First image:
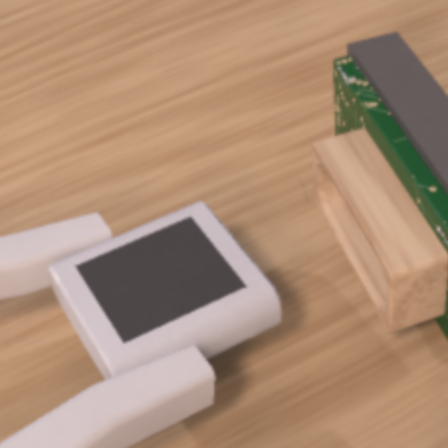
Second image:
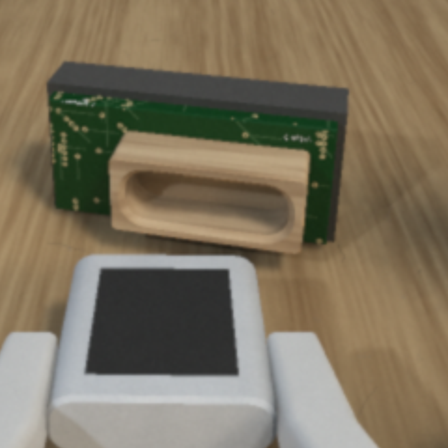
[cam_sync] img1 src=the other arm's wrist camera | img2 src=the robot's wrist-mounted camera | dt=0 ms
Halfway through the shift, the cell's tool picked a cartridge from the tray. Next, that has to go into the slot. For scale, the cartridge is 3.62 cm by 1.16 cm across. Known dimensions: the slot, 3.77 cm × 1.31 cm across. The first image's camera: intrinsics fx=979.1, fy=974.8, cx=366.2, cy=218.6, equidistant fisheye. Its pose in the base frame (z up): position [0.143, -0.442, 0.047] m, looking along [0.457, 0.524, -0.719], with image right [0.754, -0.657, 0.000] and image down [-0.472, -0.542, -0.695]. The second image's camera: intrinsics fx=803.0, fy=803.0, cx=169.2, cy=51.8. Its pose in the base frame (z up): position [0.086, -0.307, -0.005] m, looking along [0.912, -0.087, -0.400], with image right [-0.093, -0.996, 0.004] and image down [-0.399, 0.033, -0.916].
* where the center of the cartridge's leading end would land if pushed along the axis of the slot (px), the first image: [343, 227]
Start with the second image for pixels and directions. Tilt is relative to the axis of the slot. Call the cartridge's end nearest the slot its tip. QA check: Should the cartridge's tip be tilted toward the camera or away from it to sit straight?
The tip should be tilted 5.7° toward the camera.
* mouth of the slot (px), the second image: [204, 206]
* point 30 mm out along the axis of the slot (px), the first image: [218, 275]
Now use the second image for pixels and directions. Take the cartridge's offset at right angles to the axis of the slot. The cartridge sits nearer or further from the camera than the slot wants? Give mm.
Further, 2.1 mm.
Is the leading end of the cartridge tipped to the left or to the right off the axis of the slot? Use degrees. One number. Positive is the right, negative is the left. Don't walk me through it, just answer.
-10.6
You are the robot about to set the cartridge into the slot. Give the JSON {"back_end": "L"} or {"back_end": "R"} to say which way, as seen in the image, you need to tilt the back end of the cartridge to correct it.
{"back_end": "L"}
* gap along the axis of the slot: 24.1 mm
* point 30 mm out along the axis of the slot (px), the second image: [176, 294]
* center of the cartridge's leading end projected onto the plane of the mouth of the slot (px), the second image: [188, 209]
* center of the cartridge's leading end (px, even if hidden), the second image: [165, 277]
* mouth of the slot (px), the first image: [349, 234]
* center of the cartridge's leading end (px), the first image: [240, 259]
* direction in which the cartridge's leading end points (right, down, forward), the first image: [0.82, -0.38, 0.44]
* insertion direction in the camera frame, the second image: [0.21, -0.39, 0.90]
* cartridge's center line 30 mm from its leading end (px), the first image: [115, 315]
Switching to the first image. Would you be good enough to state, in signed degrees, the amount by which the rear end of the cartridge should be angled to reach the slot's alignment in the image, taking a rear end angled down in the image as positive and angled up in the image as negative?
-6.9°
